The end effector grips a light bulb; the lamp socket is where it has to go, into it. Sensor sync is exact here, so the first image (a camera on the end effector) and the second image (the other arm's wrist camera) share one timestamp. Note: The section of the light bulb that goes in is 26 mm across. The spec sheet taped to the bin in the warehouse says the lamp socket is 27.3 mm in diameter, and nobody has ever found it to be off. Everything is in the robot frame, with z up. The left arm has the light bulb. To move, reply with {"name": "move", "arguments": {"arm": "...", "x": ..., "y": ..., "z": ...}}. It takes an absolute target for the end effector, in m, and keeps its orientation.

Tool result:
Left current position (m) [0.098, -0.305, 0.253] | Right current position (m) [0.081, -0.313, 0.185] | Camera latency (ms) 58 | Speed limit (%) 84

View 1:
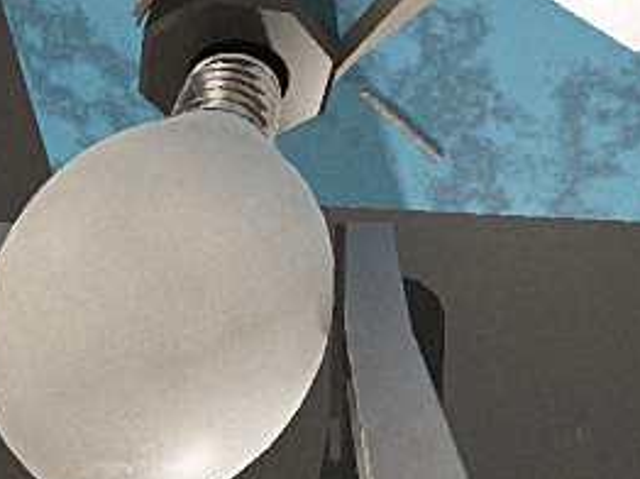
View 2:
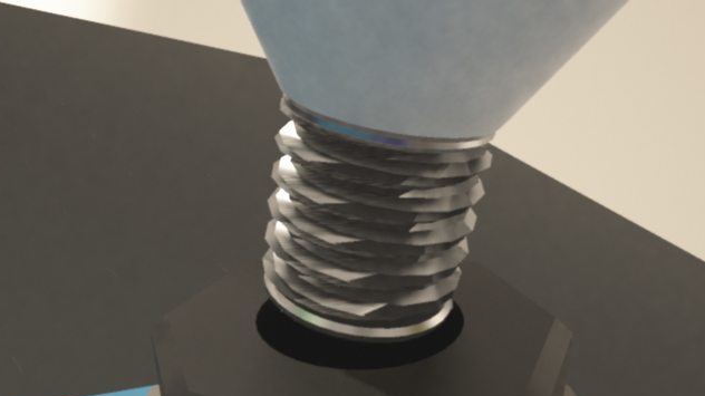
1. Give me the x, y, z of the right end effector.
[0.081, -0.313, 0.185]
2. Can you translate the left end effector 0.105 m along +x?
{"name": "move", "arguments": {"arm": "left", "x": 0.203, "y": -0.305, "z": 0.253}}
